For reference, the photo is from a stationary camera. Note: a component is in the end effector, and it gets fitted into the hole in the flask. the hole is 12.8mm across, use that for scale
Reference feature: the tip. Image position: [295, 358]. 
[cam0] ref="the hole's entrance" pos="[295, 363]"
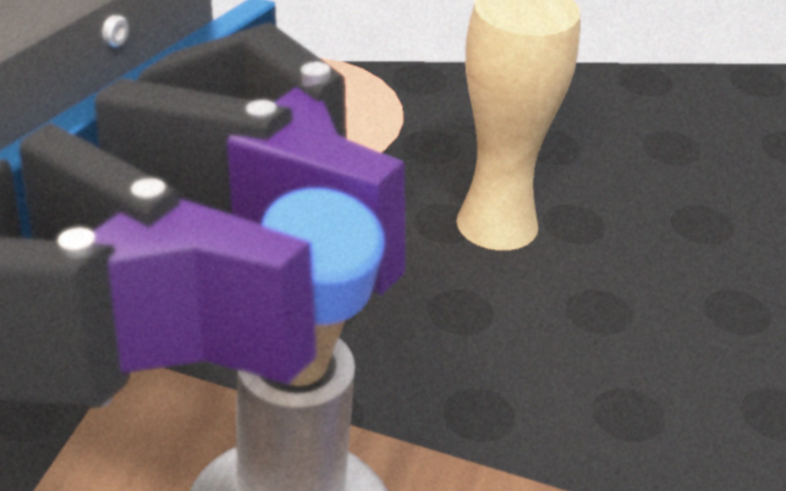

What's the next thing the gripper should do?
Swing the component's tail end 6° left and 10° away from the camera, pivoting on its tip. Then slide it straight in.
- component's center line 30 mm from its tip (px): [323, 233]
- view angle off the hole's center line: 46°
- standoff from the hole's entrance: 1.1 mm
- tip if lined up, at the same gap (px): [295, 358]
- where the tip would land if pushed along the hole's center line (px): [295, 363]
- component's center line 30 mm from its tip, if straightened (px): [301, 207]
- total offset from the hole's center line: 0.0 mm
